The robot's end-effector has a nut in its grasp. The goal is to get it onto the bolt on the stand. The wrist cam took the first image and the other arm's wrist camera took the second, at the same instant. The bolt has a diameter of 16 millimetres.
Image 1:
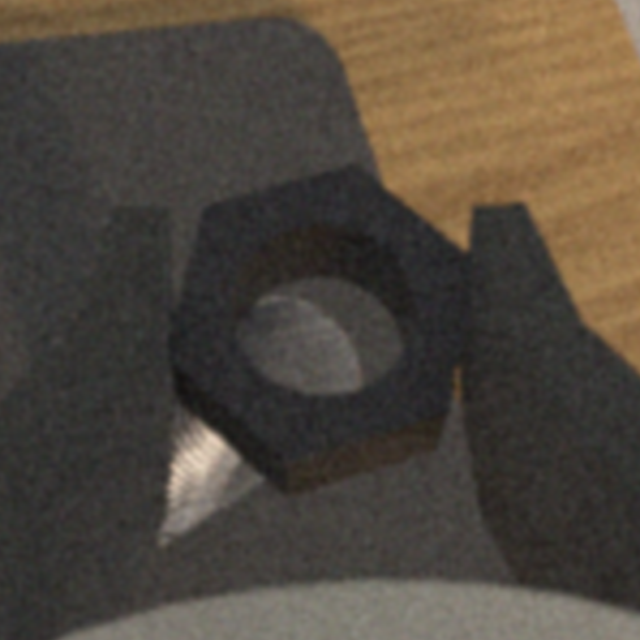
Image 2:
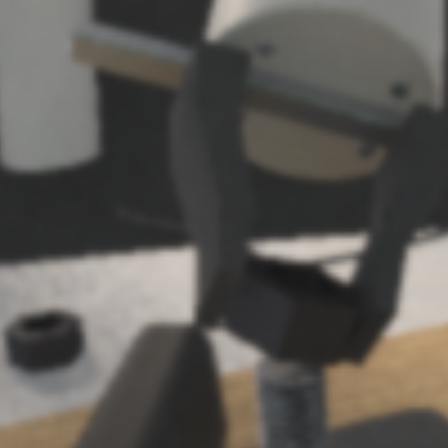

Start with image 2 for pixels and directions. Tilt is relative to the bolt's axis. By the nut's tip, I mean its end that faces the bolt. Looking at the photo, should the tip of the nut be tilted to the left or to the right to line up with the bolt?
To the right.
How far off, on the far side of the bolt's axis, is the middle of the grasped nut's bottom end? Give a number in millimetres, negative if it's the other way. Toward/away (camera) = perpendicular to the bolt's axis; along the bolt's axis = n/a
0
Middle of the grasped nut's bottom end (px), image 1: (319, 355)
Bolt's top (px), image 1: (289, 367)
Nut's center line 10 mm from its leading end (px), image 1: (322, 320)
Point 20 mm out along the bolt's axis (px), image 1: (369, 300)
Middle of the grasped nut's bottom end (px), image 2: (283, 338)
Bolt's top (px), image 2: (289, 363)
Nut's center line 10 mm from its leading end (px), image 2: (297, 295)
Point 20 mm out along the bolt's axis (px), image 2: (284, 276)
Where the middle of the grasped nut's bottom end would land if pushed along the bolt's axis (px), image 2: (285, 363)
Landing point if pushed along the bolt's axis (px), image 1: (297, 373)
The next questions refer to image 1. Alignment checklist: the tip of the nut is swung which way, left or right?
right
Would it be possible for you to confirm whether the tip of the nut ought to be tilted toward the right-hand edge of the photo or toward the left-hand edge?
It ought to be tilted toward the left-hand edge.
